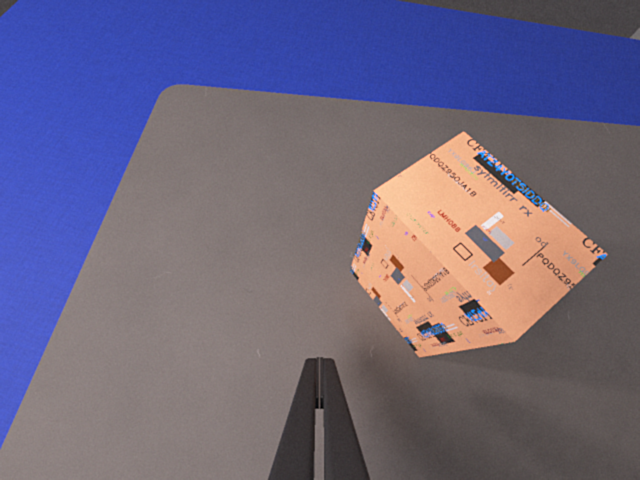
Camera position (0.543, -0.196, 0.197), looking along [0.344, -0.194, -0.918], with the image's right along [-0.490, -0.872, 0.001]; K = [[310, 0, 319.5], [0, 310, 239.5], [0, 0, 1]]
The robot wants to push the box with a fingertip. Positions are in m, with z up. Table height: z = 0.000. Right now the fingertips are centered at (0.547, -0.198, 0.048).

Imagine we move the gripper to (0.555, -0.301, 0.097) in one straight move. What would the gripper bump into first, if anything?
The box

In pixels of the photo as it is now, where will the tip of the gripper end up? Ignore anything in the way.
(549, 194)
